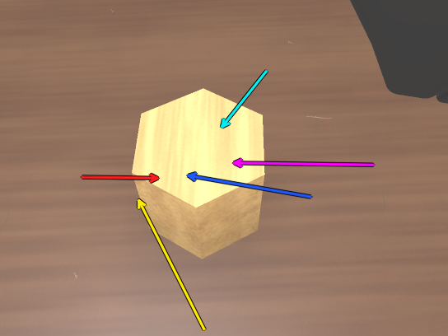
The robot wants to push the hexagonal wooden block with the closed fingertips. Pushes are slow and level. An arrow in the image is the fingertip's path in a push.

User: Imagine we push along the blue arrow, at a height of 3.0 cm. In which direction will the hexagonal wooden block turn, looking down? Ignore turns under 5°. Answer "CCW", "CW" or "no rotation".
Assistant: CW
